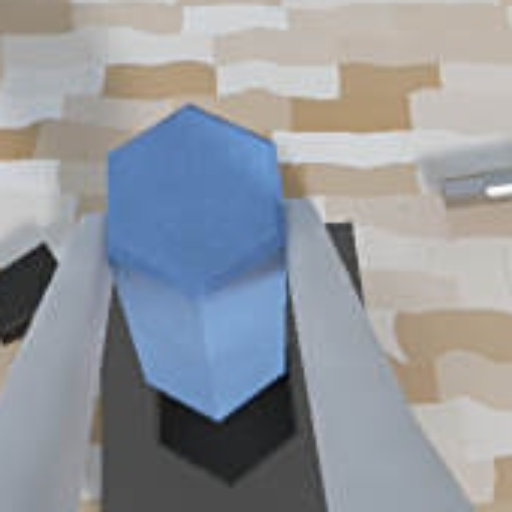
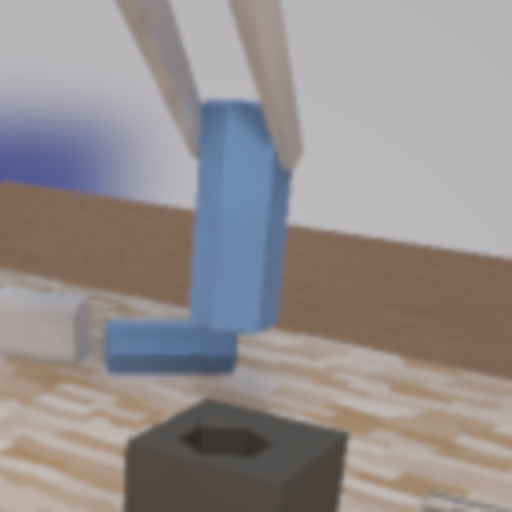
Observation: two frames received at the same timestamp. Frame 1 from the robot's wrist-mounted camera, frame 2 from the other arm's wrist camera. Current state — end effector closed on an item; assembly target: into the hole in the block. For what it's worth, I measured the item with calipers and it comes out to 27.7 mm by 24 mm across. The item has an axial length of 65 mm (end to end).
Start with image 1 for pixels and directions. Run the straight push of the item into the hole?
Yes. It's lined up and straight, so slide it straight in.
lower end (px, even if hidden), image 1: [213, 336]
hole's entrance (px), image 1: [224, 392]
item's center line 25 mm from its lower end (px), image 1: [206, 290]
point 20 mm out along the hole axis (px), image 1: [221, 364]
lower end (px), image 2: [232, 325]
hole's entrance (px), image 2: [226, 439]
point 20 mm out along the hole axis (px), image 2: [230, 381]
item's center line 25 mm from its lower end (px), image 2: [239, 243]
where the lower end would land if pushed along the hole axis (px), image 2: [223, 438]
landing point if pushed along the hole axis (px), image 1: [220, 392]
